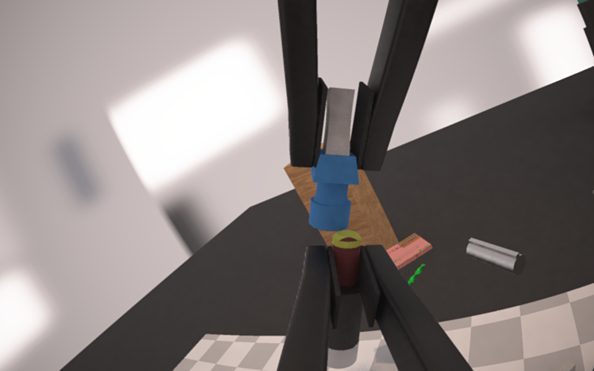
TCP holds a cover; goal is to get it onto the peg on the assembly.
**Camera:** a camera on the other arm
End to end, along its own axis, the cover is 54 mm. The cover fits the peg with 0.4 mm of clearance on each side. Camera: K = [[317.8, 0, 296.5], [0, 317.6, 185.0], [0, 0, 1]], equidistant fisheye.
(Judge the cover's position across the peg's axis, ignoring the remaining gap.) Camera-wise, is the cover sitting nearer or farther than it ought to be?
farther

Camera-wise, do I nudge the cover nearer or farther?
nearer

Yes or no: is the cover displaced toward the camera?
No

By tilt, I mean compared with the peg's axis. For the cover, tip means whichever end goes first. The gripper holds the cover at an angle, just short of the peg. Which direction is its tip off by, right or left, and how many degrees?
Left, 4 degrees

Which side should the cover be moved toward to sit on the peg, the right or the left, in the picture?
right

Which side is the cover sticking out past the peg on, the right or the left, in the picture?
left

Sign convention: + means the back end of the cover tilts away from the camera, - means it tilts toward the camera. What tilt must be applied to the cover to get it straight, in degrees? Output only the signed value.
+3

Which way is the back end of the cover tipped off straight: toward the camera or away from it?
The back end is tipped toward the camera.
